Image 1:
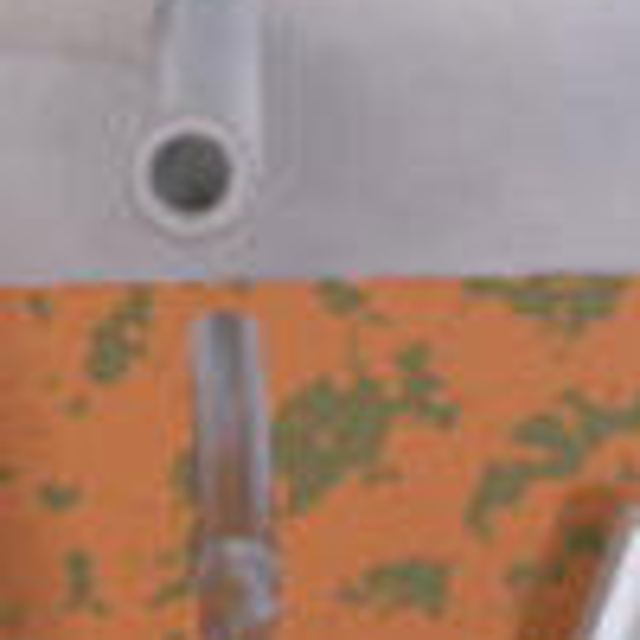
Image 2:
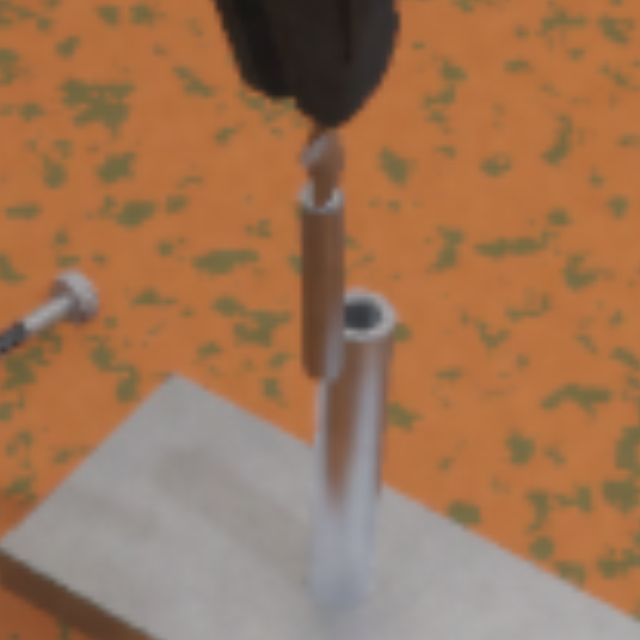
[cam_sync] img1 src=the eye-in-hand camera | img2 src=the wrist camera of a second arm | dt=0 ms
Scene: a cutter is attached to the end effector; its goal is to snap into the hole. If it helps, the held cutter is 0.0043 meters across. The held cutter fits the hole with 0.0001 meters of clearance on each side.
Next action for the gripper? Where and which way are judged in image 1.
Swing the cutter's rear end 3 degrees left and 8 degrees toward the camera, pivoting on its leading end. Move the cutter 0.0027 m left and 0.0094 m toward the camera. Then guide it straight in.
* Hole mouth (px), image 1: [190, 177]
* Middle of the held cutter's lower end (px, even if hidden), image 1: [224, 338]
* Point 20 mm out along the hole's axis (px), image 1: [180, 271]
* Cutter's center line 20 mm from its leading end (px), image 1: [233, 498]
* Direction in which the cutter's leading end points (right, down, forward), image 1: [-0.03, -0.49, 0.87]
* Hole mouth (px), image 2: [359, 313]
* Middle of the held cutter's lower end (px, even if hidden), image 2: [323, 368]
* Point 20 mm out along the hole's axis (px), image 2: [370, 176]
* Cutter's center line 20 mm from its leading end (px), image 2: [321, 251]
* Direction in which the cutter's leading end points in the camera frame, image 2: [-0.04, 0.58, 0.81]
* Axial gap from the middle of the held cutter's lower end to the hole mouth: 0.0007 m
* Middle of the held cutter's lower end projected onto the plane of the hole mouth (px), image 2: [322, 372]
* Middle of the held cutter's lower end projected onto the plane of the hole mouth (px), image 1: [225, 335]

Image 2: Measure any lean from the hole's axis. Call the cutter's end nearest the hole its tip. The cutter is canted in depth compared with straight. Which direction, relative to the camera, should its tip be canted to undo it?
Toward the camera

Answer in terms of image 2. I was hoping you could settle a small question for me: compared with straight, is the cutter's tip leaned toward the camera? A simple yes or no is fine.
No
